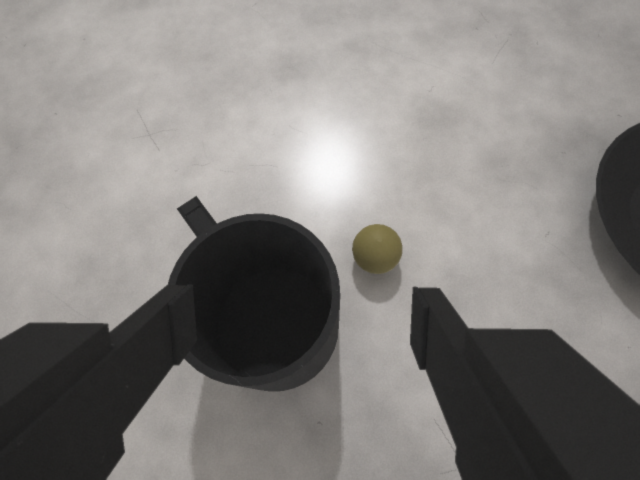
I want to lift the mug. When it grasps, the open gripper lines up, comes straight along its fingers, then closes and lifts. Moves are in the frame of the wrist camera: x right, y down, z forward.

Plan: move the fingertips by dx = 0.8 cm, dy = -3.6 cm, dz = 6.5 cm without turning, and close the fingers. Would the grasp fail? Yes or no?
Yes

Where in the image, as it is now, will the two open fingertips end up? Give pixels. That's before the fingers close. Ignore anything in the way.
(256, 209) and (396, 210)

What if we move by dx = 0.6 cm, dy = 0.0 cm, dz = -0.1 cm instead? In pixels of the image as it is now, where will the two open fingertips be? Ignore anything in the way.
(215, 313) and (433, 315)

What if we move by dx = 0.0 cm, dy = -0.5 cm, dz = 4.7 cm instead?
(230, 281) and (385, 282)
